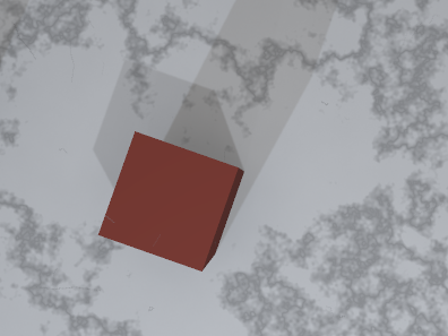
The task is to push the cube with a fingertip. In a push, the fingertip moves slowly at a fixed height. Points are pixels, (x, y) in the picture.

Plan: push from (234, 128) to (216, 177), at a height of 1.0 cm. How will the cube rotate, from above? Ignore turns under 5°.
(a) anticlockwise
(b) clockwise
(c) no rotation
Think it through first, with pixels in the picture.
In the picture, it goes mostly down.
The center of mass is at (179, 199). Projected to the push's height, it's at (184, 198).
The push's line passes right of the center of mass.
Pushing down, right of the center of mass, turns it clockwise.
Answer: b
